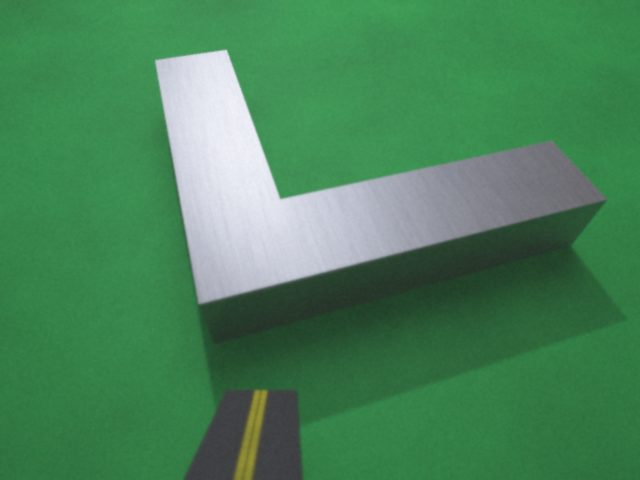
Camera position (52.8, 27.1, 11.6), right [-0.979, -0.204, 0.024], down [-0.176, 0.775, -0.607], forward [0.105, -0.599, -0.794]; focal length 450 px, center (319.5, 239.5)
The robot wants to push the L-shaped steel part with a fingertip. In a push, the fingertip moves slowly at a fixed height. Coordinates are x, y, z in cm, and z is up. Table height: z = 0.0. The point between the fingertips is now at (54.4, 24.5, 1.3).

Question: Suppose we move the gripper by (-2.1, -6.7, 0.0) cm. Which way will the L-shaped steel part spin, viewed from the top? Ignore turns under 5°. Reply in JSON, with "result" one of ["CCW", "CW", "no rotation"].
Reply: {"result": "CCW"}
